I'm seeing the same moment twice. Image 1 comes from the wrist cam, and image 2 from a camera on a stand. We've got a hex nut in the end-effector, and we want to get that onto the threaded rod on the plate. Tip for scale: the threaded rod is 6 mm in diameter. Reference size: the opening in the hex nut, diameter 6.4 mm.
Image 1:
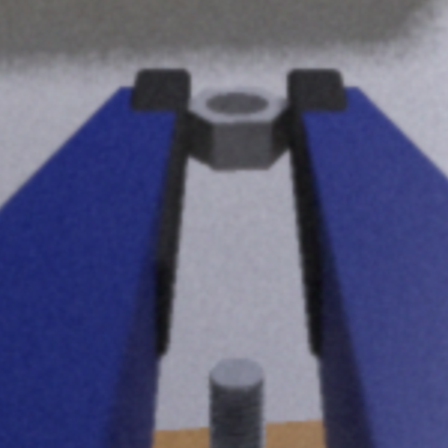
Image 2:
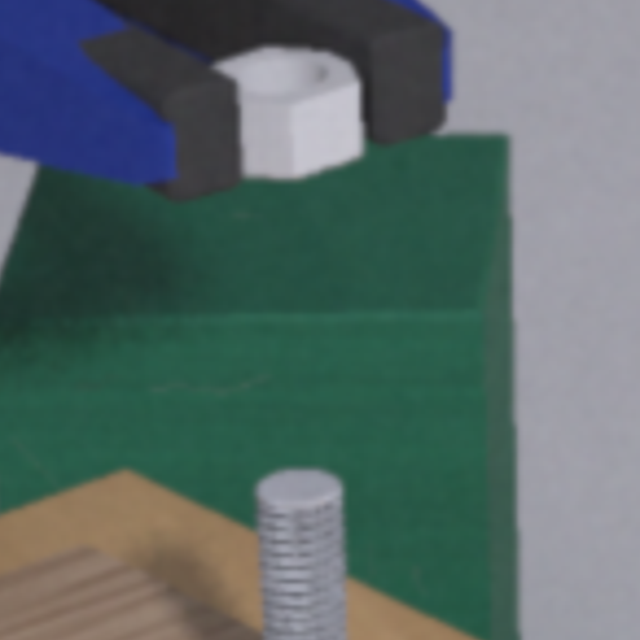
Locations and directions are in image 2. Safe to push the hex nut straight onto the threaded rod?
Yes. It's lined up and straight, so guide it straight on.
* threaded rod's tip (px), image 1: (237, 372)
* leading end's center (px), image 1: (236, 152)
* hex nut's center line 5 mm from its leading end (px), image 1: (236, 104)
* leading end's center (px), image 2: (282, 151)
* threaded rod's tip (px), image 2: (298, 486)
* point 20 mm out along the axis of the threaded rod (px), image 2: (284, 205)
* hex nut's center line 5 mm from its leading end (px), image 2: (278, 77)
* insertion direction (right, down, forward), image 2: [0.07, 0.82, 0.57]
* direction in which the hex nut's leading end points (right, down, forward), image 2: [0.07, 0.82, 0.57]
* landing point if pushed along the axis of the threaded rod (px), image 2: (298, 486)
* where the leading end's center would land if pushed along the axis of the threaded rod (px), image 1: (236, 372)
